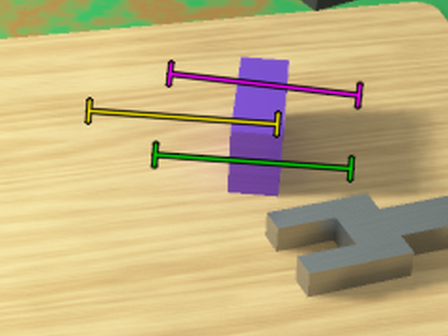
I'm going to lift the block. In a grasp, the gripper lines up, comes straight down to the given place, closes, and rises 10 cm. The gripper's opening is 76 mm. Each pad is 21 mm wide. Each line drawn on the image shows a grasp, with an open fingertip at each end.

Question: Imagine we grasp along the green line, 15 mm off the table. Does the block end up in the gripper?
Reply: Yes.
